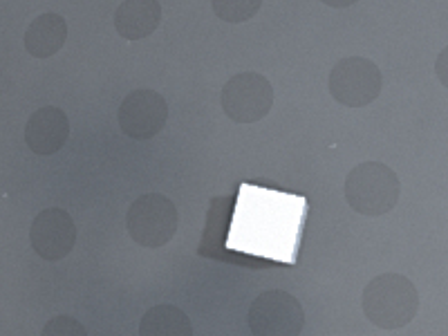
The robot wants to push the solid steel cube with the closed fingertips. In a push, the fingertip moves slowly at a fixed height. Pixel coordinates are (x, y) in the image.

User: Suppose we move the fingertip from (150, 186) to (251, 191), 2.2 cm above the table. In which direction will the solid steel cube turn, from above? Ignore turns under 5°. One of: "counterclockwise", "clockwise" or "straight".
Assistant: clockwise
